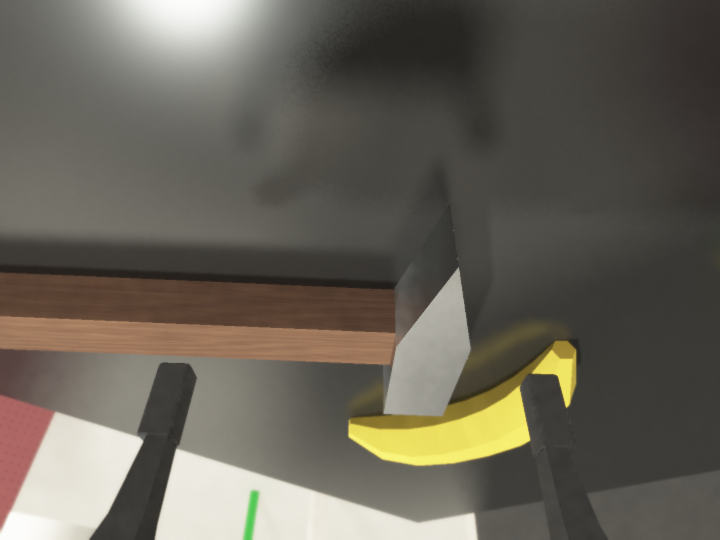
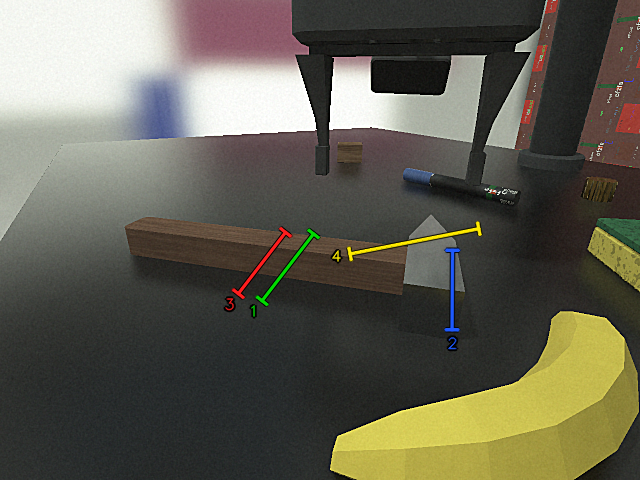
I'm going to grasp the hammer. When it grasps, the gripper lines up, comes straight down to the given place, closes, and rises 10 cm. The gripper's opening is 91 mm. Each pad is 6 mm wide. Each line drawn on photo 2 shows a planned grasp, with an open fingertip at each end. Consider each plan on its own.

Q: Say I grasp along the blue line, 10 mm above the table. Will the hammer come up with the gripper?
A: No

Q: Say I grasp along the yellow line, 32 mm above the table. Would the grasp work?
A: No.
